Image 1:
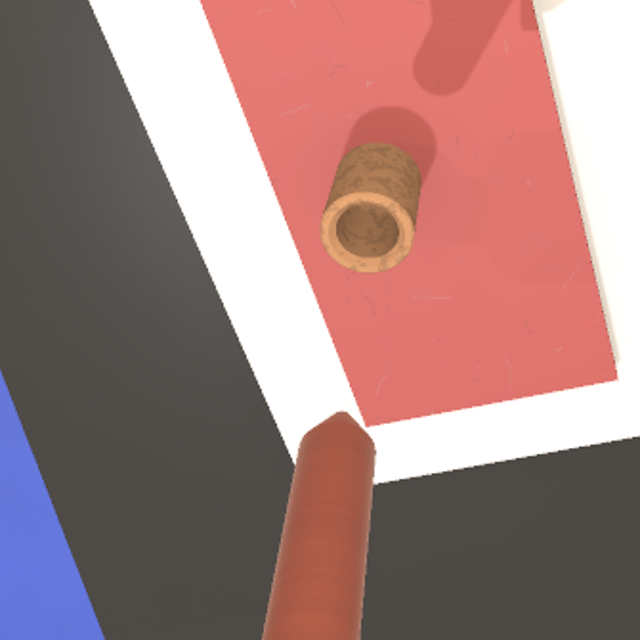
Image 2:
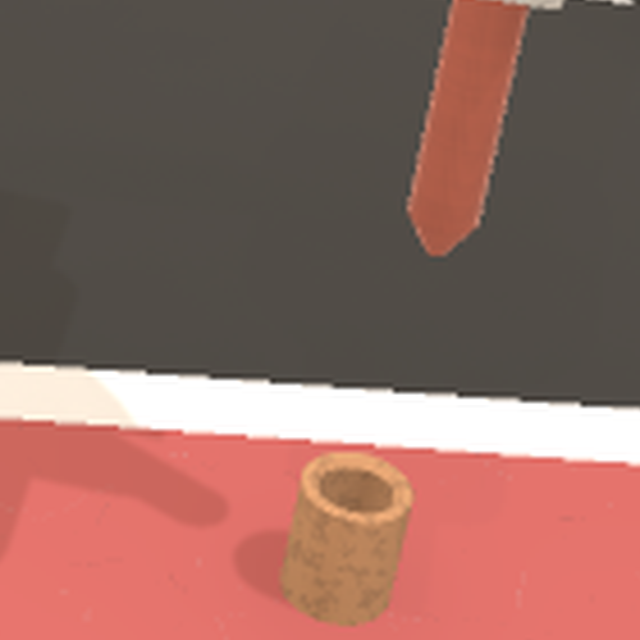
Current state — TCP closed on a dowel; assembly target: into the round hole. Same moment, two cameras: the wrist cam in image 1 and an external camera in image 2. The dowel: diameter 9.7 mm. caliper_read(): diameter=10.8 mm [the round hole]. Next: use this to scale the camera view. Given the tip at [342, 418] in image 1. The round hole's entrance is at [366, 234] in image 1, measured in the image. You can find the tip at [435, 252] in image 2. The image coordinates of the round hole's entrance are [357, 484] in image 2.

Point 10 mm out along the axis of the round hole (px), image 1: [359, 268]
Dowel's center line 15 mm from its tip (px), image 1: [329, 510]
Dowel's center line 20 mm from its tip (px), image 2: [463, 123]
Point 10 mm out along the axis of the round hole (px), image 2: [370, 428]
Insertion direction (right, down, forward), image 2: [-0.13, 0.85, 0.50]
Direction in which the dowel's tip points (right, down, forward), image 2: [-0.14, 0.87, 0.47]
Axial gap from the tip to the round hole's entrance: 0.0398 m
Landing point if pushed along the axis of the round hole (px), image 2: [382, 484]
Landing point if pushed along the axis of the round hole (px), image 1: [374, 251]
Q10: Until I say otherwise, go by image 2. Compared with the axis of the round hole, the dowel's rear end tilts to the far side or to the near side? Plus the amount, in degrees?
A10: 2° to the far side
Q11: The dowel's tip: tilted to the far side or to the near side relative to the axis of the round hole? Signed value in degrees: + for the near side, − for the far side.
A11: 2
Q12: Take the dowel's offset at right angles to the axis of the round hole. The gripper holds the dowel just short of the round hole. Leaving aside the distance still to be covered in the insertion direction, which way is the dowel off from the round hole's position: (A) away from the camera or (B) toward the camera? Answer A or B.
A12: A
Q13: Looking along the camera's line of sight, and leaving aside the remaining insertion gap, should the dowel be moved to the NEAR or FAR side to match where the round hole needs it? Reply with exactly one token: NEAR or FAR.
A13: NEAR
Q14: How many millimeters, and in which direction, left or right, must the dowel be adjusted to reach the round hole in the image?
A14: 3.3 mm, left
